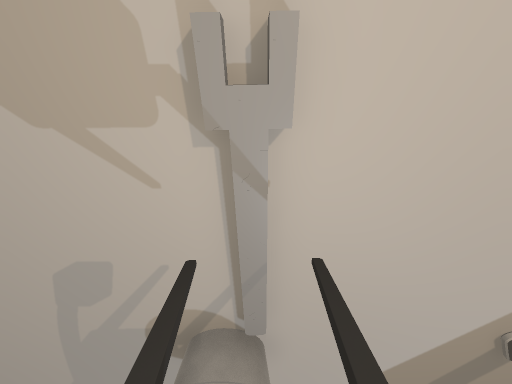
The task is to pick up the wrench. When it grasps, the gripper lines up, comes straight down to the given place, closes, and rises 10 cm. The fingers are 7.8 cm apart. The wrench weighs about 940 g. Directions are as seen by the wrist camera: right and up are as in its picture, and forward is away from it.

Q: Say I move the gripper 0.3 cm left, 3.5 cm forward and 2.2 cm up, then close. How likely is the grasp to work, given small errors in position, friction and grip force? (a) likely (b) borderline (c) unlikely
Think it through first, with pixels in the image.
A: Open fingertips: [205, 221] and [297, 220]
Their height above the table: 0.5 cm
Way in: clear.
The fingers overlap it by 0.9 cm from their tips.
Width at the pads: 2.4 cm
Once gripped, the pads press on it head-on.
Weight: about 940 g
Center of mass: [252, 222], 0.1 cm horizontally from the middle of where it's gripped
The pads can hold that.
Answer: a
